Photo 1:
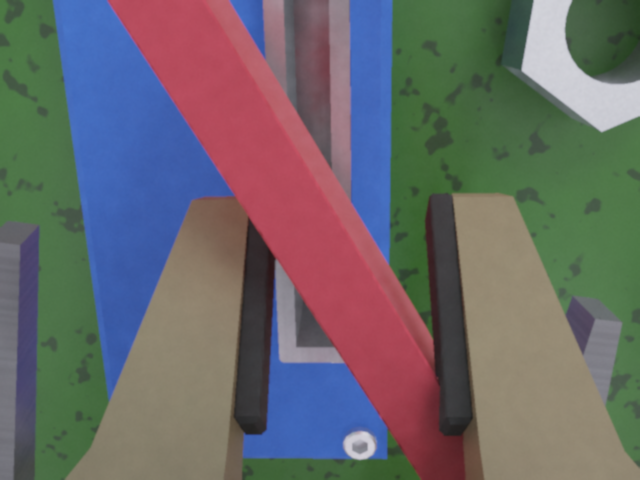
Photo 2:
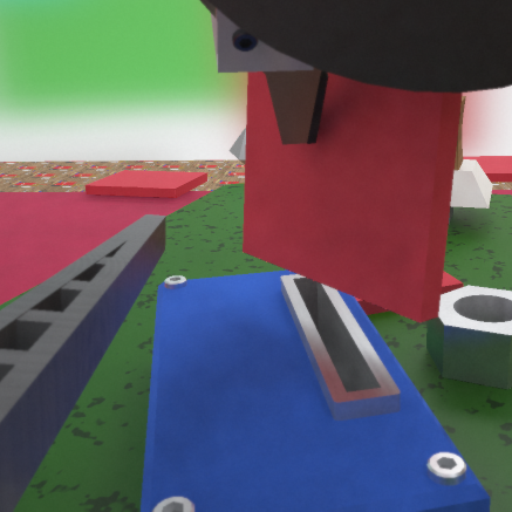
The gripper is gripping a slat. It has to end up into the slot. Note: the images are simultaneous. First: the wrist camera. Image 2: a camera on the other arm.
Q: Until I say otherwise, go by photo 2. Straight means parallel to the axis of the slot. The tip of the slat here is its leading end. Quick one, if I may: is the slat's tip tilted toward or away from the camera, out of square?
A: Toward
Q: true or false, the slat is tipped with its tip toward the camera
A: true
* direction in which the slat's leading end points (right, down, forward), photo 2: [-0.06, 0.97, 0.24]
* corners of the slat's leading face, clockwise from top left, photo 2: [242, 252], [260, 249], [438, 317], [420, 323]
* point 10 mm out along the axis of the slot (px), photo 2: [328, 284]
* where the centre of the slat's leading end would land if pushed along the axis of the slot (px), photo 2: [328, 318]
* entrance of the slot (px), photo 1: [310, 176]
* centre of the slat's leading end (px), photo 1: [310, 174]
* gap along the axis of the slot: 10.0 mm
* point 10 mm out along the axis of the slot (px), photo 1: [307, 190]
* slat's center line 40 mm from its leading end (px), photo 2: [338, 113]
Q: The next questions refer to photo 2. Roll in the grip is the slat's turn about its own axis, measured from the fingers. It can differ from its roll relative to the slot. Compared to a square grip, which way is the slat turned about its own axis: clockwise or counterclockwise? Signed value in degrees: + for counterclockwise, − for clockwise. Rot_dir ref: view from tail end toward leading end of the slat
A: 30
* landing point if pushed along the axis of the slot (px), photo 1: [313, 160]
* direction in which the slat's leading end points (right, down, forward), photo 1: [-0.05, -0.27, 0.96]
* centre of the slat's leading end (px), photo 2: [328, 280]
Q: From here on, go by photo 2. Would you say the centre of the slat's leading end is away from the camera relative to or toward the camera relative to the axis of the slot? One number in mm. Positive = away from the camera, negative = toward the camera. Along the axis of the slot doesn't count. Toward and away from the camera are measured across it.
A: 2.6
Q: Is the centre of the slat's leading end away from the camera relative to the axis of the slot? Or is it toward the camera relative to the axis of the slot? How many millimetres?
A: away, 2.6 mm
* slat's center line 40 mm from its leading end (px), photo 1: [326, 247]
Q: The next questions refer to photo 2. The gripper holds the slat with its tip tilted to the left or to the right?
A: The tip is tilted to the left.
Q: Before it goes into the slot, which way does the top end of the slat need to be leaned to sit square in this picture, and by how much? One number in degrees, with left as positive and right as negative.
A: 5°
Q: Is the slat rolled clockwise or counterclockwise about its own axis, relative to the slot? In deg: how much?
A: counterclockwise, 30°
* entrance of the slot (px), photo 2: [328, 323]
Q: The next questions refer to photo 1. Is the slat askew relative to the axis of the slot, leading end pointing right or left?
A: left
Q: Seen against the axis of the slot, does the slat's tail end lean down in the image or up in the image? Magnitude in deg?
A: up, 3°
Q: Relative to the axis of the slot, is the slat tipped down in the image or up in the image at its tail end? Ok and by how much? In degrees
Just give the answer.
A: up, 3°
